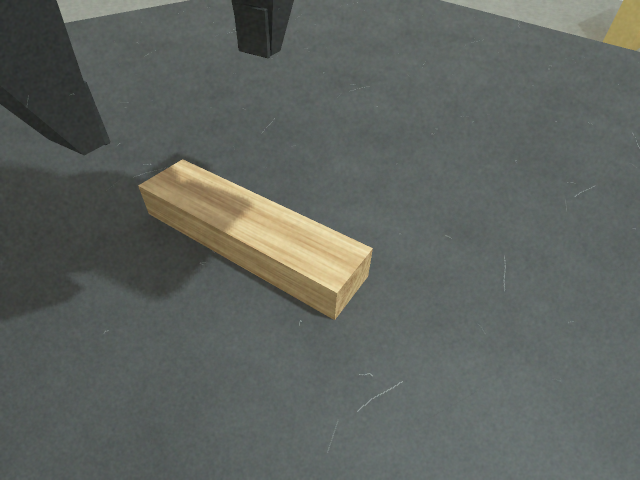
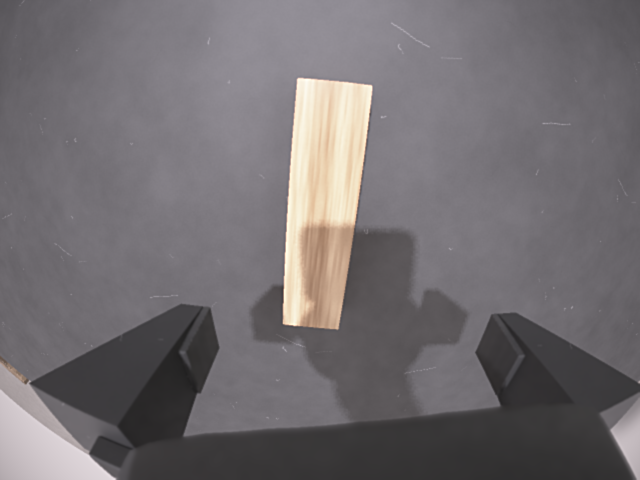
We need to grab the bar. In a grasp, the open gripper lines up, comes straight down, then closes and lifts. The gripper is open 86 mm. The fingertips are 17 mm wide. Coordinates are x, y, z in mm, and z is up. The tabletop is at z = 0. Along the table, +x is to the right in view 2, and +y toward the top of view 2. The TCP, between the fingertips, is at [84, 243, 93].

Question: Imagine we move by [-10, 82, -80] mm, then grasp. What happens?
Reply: It's held firmly, and lifts cleanly.

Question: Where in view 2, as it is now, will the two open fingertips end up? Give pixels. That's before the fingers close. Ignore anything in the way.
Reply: [239, 78] and [415, 83]

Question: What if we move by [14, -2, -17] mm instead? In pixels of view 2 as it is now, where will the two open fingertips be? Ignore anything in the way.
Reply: [268, 303] and [493, 305]

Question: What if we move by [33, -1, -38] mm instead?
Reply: [323, 272] and [506, 275]

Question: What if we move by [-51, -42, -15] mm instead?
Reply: [148, 361] and [327, 385]

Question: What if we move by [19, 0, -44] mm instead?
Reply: [291, 263] and [478, 268]

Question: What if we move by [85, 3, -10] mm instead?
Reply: [473, 303] and [612, 293]

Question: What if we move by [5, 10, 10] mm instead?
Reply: [213, 324] and [519, 327]

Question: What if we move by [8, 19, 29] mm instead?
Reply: [189, 354] and [573, 347]
